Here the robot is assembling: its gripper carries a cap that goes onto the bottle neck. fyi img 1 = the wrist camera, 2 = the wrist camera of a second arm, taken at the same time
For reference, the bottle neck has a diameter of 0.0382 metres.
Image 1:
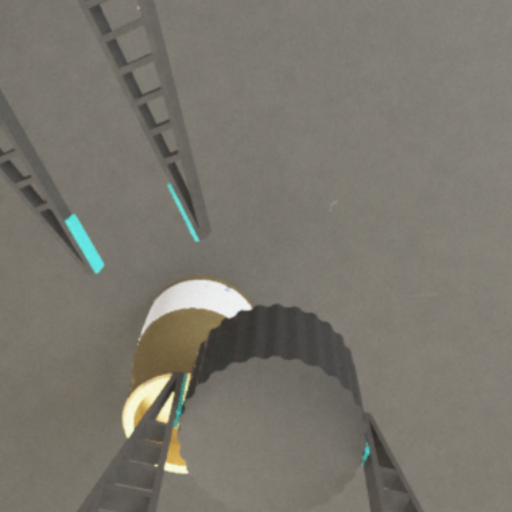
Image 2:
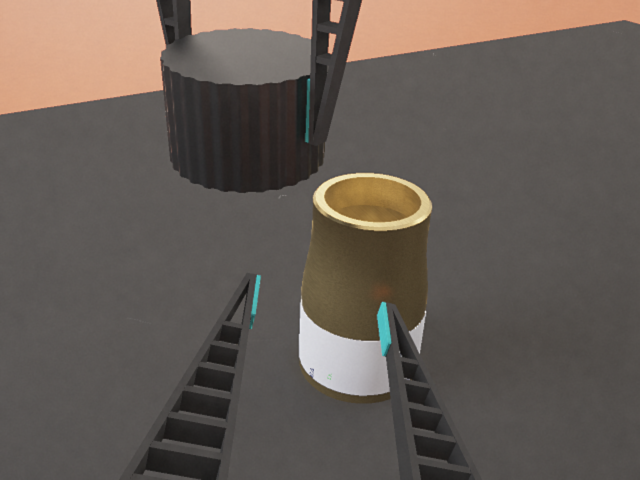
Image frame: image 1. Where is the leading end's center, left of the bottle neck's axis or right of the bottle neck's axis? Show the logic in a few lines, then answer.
Leading end at (273, 379), bottle neck at (183, 426)
Gap along the axis ≈ 21.6 mm
Pushed straight on, it lands at (274, 340)
Its miss has a component of 80.3 px right
Scale that way ≈ 3.31 px/mm
Offset = 80.3 / 3.31 = 24.3 mm
=> right
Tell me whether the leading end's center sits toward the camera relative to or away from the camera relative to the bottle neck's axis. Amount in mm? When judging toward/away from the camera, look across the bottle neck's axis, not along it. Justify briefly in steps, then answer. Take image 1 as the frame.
Image 1: leading end at (273, 379), bottle neck at (183, 426)
Image 2: leading end at (248, 154), bottle neck at (372, 198)
Let g be the gap along the axis, d the offset away from image 1's camera, and s the offset to the right in image 1
s ≈ 24.3 mm
In image 1 it looks -16.6 mm out along the axis: 0.59 g + 0.8 d - 0.08 s = -16.6
In image 2 it looks 9.3 mm out along the axis: 0.89 g + 0.42 d + 0.19 s = 9.3
Solving: g = 21.3 mm, d = -34.1 mm
=> toward, 34.1 mm
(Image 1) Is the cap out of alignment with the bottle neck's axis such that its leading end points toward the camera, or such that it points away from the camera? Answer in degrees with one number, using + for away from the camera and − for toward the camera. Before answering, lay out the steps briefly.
If it were straight, the cap would be seen about 31° from end-on
It's seen about 29° from end-on
Its back end leans 31 - 29 = 2° toward the camera, so its leading end points away from the camera
=> +2
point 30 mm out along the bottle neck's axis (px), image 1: (170, 490)
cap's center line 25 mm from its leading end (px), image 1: (272, 431)
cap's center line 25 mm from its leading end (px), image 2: (245, 69)
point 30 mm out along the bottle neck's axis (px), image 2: (380, 109)
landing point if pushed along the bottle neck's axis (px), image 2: (249, 220)
